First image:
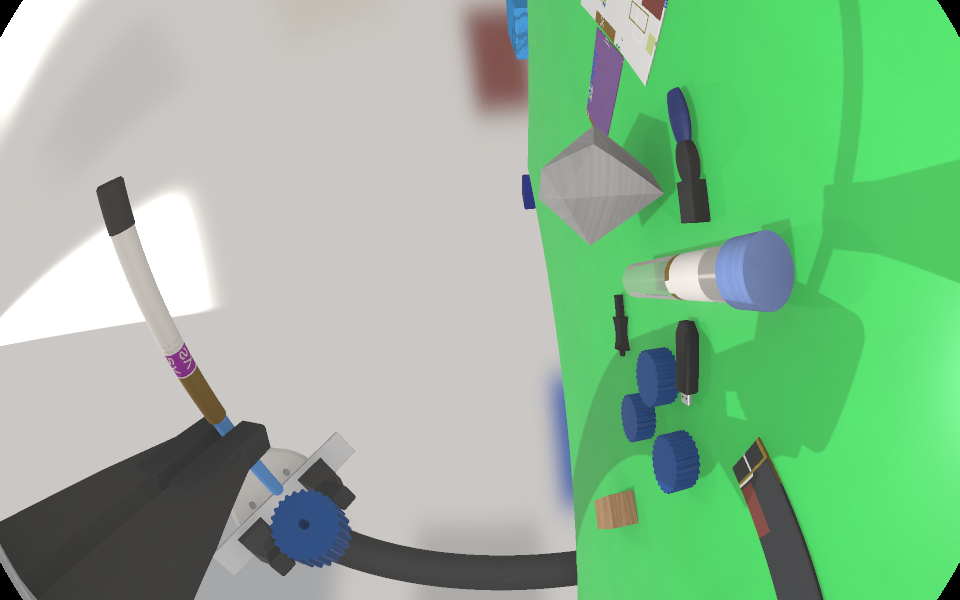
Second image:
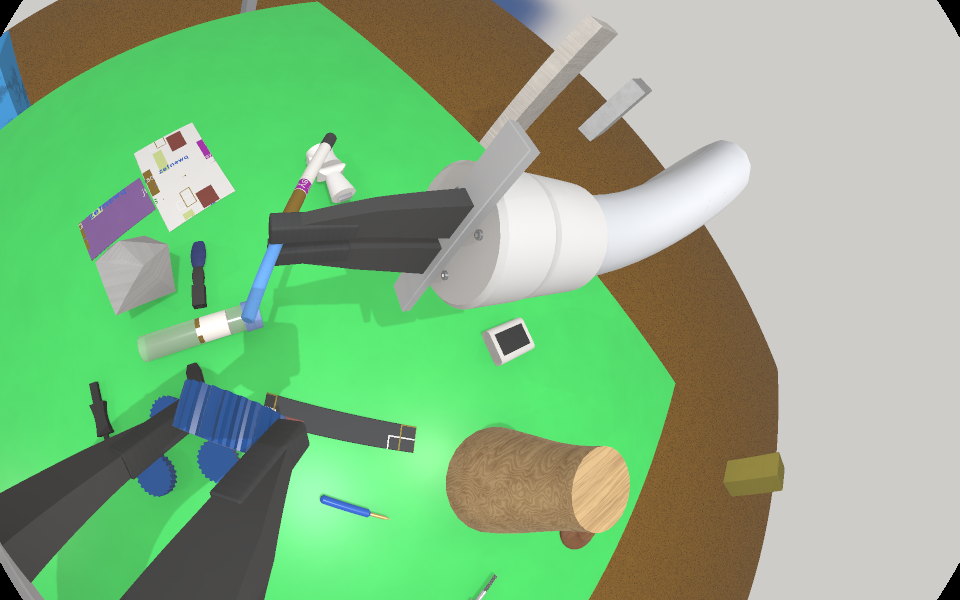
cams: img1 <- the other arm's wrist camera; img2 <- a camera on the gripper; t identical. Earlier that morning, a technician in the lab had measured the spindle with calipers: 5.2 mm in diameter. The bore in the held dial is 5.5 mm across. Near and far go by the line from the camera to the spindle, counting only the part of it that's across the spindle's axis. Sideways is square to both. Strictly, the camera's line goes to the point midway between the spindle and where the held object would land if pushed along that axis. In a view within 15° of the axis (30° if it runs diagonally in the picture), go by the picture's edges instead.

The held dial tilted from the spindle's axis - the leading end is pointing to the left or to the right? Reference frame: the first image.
Left
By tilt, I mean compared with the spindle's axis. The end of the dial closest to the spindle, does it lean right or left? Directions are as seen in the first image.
It leans left.
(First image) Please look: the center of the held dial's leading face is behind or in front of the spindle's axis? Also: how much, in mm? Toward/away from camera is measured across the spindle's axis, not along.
In front, 1.7 mm
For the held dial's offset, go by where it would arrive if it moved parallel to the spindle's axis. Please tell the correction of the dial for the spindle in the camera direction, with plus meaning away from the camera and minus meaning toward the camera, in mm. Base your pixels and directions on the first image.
+1.7 mm
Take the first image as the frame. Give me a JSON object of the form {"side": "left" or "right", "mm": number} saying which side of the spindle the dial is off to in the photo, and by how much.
{"side": "left", "mm": 2.7}
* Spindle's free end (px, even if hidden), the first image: (278, 490)
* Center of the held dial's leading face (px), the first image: (303, 524)
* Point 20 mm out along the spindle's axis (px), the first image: (298, 511)
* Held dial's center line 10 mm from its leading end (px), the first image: (313, 530)
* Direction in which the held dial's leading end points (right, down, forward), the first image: [-0.02, -0.80, -0.60]
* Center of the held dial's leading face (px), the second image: (235, 402)
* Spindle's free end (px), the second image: (247, 320)
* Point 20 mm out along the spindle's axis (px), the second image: (230, 376)
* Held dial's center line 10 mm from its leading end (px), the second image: (227, 433)
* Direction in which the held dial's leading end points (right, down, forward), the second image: [0.05, -0.84, 0.54]
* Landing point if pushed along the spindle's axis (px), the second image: (255, 323)
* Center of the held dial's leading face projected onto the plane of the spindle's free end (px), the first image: (275, 497)
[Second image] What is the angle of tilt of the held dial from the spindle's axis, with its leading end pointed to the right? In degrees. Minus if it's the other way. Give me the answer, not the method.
3
